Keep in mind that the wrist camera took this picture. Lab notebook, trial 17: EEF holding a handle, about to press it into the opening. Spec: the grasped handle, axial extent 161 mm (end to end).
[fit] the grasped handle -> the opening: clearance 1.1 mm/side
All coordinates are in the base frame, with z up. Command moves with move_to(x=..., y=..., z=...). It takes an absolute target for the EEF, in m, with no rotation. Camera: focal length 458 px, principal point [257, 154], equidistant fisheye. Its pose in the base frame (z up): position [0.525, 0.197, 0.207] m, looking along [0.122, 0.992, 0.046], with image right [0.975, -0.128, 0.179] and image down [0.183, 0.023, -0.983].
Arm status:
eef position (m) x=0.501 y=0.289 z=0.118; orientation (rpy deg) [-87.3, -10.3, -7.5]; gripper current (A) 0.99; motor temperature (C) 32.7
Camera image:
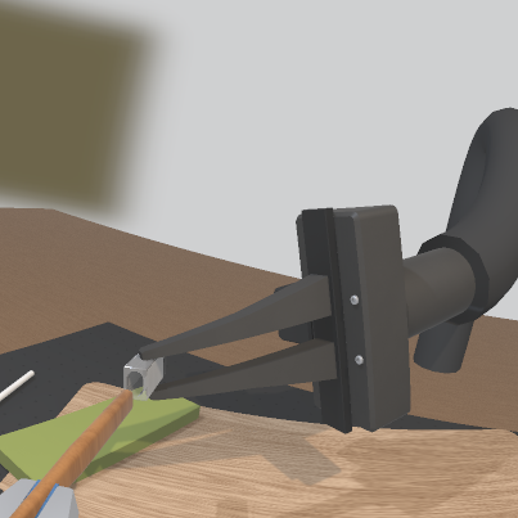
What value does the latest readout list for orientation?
[-87.3, -10.3, -7.5]

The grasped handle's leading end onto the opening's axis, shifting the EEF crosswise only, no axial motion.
move_to(x=0.501, y=0.289, z=0.121)
